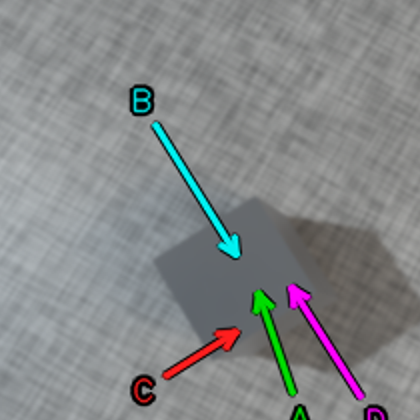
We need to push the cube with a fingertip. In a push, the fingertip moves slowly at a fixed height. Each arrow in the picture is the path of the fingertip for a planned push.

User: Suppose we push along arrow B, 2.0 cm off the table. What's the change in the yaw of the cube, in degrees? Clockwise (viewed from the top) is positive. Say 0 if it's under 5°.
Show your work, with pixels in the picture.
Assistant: The push goes from [155, 125] to [236, 254].
In the picture, it goes mostly down.
The center of mass is at [253, 280]. Projected to the push's height, it's at [248, 279].
The push's line passes through the center of mass.
Pushing down, through the center of mass, slides it with almost no turn.
Answer: 0
